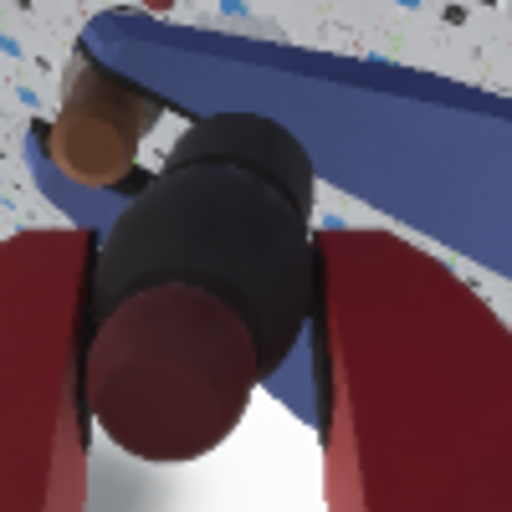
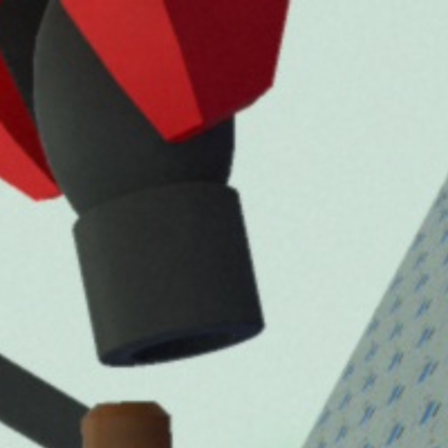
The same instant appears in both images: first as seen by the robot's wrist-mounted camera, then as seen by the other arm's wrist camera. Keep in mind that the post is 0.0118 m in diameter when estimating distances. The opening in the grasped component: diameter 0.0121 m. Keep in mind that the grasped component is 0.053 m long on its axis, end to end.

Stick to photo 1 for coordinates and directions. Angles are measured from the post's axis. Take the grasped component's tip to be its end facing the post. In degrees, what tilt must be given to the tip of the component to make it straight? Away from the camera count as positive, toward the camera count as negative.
+5°
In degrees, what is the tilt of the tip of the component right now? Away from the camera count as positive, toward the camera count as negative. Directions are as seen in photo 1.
-5°
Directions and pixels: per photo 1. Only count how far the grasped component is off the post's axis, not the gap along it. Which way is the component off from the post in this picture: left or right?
right
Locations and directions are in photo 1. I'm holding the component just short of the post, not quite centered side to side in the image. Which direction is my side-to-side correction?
Leftward.
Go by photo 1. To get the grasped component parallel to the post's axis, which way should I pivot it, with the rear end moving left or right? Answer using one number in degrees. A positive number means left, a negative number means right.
-8
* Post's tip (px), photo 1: [92, 147]
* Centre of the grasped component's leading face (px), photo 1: [239, 184]
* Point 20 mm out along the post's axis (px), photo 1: [76, 194]
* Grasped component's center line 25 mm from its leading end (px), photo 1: [209, 268]
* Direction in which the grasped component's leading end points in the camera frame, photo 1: [0.16, -0.42, 0.89]
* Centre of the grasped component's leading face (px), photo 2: [182, 346]
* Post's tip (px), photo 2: [125, 402]
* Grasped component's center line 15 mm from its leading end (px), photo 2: [156, 218]
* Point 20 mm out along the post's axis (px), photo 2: [117, 247]
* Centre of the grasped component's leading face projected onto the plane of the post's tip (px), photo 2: [184, 394]
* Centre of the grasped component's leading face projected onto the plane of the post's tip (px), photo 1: [237, 172]
